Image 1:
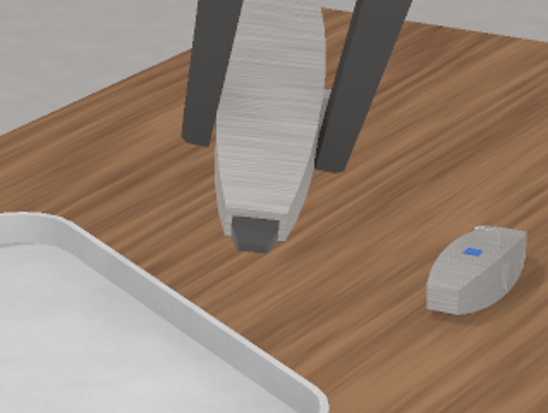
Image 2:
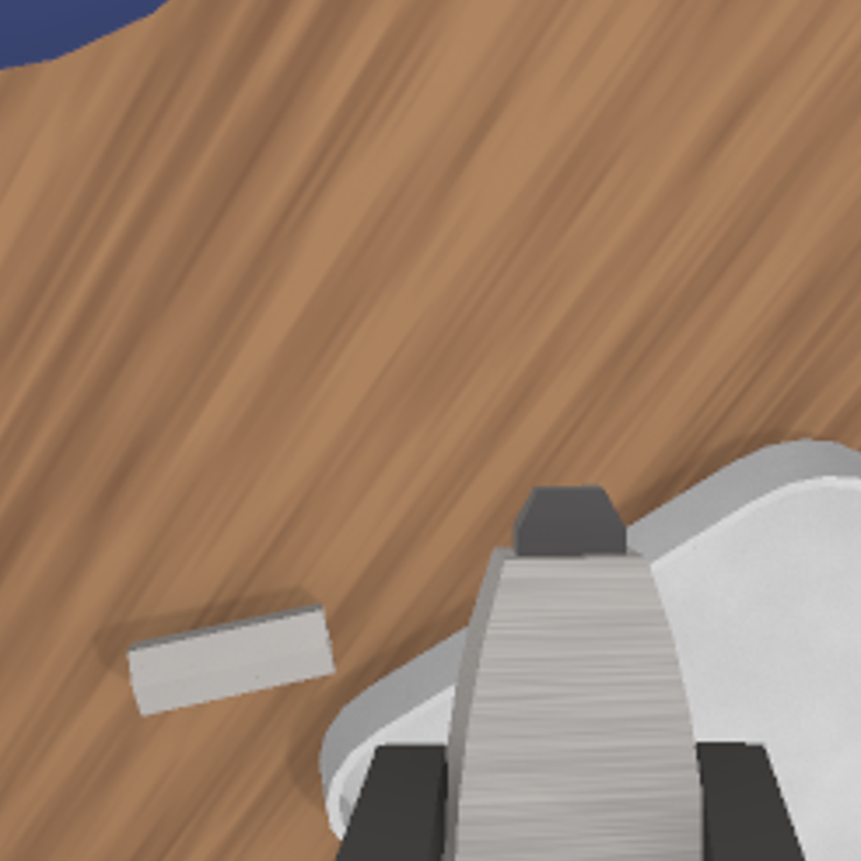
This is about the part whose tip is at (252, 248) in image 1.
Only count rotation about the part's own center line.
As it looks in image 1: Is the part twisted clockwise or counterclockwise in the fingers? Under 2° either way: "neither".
Counterclockwise
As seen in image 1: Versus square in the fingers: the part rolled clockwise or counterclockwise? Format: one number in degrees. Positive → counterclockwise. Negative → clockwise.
9
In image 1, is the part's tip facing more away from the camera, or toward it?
Toward
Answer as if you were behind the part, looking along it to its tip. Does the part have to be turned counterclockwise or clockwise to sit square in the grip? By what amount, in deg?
Counterclockwise, 9°
